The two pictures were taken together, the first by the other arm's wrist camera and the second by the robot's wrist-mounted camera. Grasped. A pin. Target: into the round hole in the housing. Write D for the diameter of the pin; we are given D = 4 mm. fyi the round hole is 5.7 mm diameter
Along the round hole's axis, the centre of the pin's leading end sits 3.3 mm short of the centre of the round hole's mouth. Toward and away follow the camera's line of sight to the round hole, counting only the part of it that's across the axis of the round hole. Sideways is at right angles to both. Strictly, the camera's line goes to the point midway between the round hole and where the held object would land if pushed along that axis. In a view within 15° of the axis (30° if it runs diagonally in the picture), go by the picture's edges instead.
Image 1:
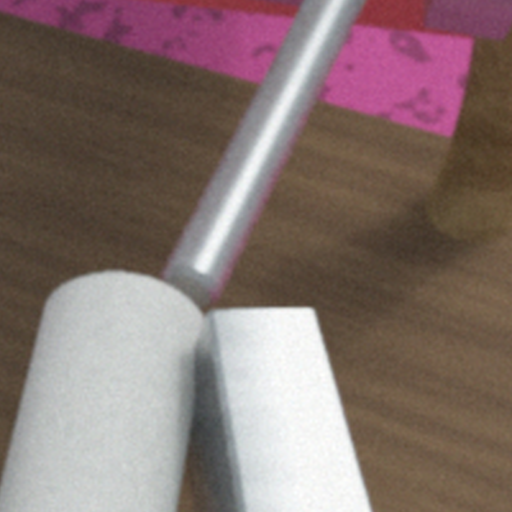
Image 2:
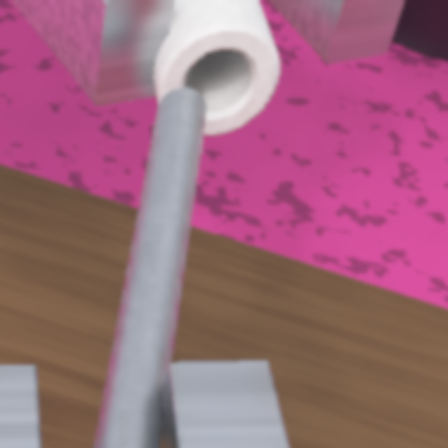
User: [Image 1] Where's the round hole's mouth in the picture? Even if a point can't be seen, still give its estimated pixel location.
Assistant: (125, 320)
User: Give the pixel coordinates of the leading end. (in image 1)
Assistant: (187, 292)
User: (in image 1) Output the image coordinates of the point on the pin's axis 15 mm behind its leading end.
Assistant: (267, 133)
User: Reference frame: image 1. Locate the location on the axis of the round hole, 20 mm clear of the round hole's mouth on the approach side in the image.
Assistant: (172, 95)
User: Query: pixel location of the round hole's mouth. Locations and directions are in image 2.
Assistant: (218, 84)
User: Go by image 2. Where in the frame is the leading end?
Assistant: (182, 107)
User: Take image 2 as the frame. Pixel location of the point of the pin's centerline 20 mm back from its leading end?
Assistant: (158, 253)
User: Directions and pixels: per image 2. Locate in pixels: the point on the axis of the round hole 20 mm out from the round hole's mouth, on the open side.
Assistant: (260, 230)
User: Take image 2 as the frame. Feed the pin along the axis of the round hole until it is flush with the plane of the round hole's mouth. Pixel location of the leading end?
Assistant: (177, 86)
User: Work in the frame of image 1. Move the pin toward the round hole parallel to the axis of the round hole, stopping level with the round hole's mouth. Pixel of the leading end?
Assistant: (179, 332)
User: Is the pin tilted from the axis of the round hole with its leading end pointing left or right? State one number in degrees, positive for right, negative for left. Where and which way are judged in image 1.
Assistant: -13
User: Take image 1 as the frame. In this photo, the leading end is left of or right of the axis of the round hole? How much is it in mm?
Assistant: Right, 3.5 mm
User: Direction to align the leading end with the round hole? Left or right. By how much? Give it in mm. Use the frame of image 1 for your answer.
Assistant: Left, 3.5 mm
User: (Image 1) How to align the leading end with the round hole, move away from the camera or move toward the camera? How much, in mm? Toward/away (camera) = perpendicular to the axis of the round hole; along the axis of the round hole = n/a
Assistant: Toward, 0.3 mm
